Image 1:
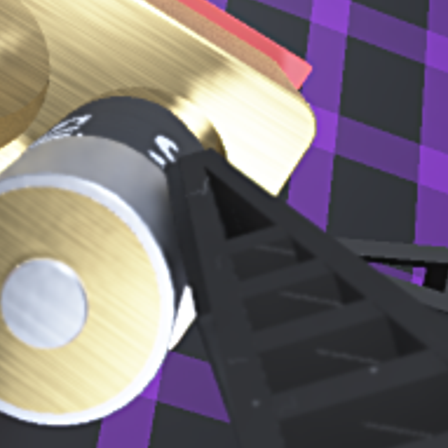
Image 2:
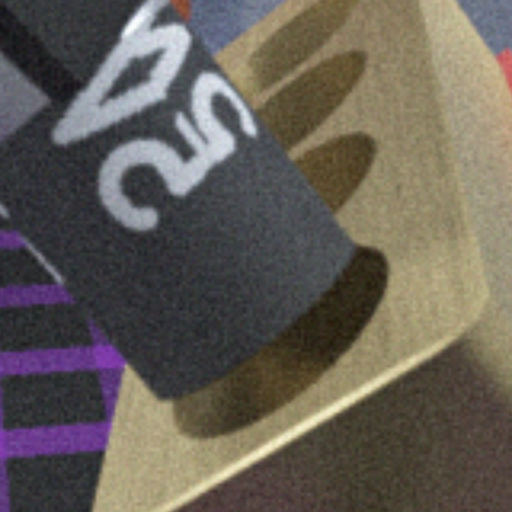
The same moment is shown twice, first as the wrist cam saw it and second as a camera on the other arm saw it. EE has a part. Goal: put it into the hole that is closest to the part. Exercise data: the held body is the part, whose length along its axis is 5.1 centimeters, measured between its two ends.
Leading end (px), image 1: [124, 183]
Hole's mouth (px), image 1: [137, 178]
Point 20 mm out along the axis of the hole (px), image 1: [140, 225]
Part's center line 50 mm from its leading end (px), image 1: [45, 301]
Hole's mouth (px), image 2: [276, 339]
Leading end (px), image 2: [254, 322]
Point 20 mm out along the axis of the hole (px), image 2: [153, 195]
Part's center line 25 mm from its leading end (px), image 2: [101, 129]
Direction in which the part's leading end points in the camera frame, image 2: [0.63, 0.74, 0.23]
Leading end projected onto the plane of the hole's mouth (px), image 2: [267, 337]
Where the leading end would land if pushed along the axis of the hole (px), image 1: [124, 178]
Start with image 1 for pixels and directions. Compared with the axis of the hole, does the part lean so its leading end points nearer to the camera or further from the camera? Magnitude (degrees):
Further, 4°
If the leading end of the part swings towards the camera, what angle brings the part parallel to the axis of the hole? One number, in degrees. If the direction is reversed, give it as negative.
4
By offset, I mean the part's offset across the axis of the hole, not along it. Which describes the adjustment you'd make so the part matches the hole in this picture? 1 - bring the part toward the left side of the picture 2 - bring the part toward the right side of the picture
2
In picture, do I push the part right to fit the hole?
Yes
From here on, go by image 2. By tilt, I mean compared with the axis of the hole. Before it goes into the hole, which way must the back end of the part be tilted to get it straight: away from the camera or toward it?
The back end must be tilted 10° toward the camera.
